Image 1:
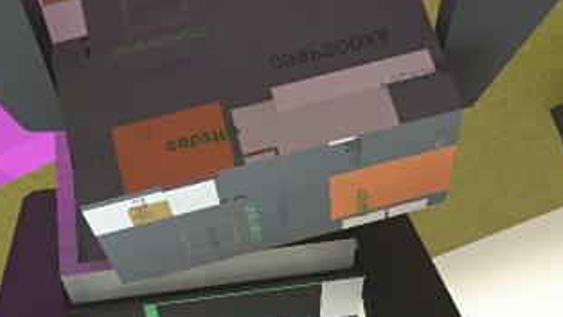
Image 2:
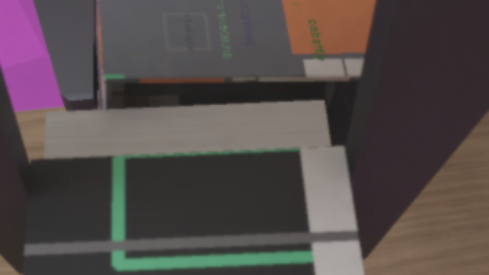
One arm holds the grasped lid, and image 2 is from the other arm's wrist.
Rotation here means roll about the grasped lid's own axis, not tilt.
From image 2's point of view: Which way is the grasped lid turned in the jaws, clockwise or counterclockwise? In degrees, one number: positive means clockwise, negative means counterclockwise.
11
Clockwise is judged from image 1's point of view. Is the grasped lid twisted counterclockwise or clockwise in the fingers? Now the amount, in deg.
11° counterclockwise
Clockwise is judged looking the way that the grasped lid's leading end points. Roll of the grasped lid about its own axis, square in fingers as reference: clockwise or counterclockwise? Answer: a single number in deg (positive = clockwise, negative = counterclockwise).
-11
